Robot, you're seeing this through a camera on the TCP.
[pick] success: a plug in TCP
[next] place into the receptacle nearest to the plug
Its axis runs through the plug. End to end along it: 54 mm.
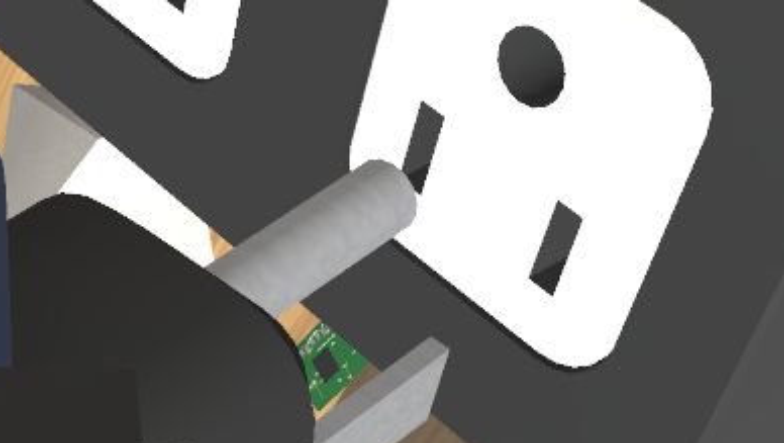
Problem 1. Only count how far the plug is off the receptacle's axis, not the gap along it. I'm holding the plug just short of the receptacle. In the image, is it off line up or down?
down
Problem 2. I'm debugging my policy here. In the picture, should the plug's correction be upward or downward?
Upward
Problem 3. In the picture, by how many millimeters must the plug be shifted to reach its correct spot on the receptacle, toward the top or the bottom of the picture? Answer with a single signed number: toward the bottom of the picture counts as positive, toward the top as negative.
-3 mm
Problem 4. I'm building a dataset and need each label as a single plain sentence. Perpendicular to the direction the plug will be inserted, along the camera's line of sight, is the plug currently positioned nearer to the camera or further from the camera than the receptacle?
It is positioned nearer to the camera.
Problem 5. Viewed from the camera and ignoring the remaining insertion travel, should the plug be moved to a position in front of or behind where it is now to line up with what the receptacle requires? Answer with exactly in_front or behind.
behind
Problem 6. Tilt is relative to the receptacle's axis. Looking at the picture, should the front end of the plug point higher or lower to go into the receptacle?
lower
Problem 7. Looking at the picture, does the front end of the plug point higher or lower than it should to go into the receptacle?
higher
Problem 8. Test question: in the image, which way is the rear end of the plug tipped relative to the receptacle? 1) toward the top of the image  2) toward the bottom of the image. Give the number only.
2
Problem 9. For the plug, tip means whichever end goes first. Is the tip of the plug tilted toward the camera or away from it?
away
